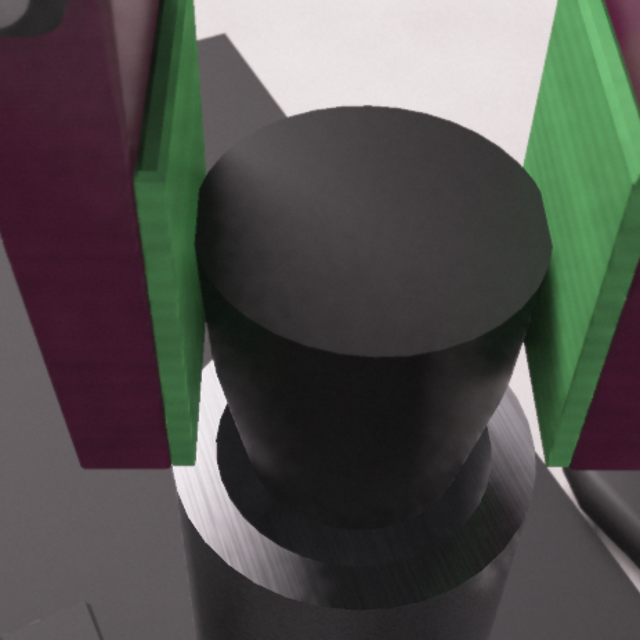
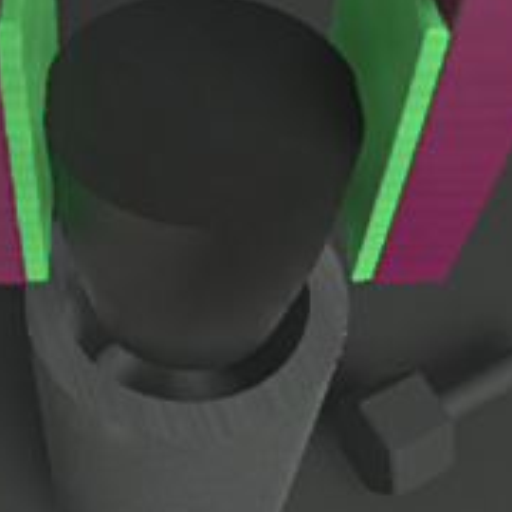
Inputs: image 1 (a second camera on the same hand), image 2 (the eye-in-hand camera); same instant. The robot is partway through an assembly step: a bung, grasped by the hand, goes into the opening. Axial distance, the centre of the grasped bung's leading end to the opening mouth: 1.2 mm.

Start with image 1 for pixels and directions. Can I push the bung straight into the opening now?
Yes. It's lined up and straight, so push it straight in.
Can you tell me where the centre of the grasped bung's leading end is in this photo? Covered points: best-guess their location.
(354, 435)
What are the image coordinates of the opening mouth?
(353, 442)
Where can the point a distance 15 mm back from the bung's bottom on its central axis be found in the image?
(362, 330)
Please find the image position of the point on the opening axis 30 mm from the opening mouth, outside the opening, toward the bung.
(372, 210)
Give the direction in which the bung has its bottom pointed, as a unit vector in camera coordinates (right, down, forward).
[-0.01, 0.67, 0.75]
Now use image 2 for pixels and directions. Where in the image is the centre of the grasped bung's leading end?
(188, 286)
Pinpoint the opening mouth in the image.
(187, 292)
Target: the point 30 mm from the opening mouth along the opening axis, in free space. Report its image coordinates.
(205, 90)
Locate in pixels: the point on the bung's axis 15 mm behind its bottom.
(196, 196)
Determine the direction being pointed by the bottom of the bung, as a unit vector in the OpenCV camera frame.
[-0.01, 0.67, 0.75]
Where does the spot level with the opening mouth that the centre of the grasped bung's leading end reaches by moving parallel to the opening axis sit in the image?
(187, 292)
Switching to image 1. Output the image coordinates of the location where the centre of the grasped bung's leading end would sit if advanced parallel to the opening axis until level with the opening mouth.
(353, 442)
